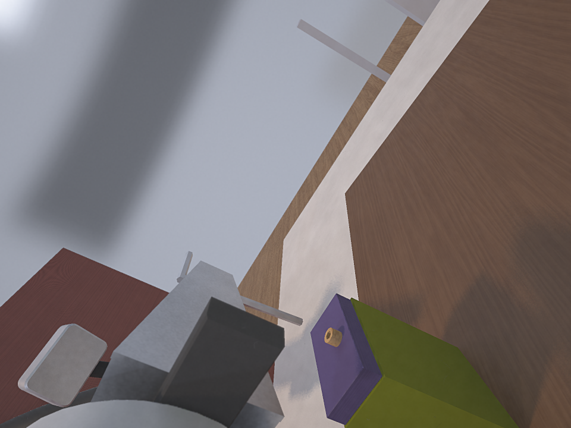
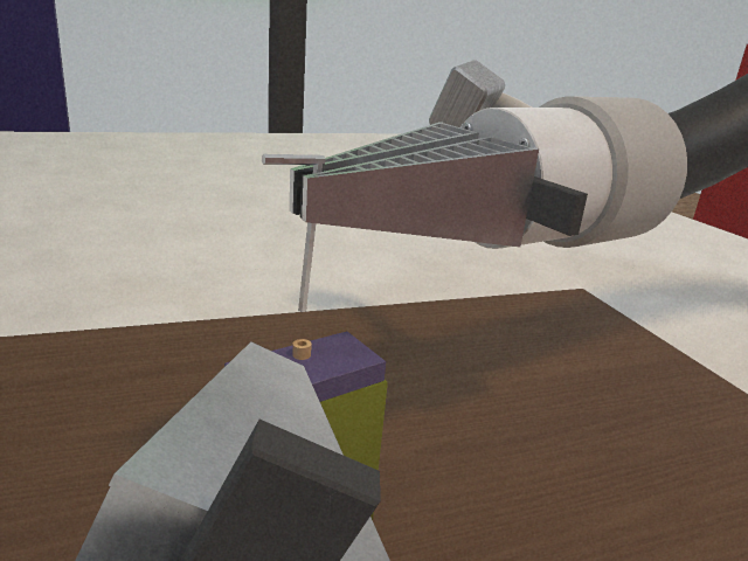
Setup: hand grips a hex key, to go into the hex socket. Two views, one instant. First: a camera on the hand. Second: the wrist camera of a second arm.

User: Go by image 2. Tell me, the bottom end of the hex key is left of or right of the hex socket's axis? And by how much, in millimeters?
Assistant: Left, 0.5 mm
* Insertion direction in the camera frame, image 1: [0.88, 0.44, 0.19]
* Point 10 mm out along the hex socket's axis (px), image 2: (303, 321)
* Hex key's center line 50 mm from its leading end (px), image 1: (199, 284)
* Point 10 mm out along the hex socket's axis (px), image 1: (310, 327)
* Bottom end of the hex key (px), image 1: (301, 322)

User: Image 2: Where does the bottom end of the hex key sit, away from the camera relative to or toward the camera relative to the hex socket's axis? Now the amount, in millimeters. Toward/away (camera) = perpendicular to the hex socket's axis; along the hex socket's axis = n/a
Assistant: Toward, 0.2 mm
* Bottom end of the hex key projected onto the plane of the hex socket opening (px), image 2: (300, 343)
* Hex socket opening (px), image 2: (302, 343)
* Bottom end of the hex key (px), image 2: (302, 310)
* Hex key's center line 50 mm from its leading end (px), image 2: (316, 183)

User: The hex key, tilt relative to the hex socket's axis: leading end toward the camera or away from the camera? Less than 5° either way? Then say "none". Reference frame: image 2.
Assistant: none

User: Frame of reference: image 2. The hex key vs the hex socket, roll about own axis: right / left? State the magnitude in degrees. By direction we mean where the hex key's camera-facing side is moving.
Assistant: Can't tell exactly from this view: probably between 31° left and 19° right. I'd look again from closer, or from another side.
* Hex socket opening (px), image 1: (328, 335)
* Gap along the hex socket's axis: 14.6 mm

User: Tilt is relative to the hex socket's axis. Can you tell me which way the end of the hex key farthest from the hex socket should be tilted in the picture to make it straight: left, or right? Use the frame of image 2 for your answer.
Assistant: Left
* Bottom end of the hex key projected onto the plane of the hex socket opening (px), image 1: (328, 334)
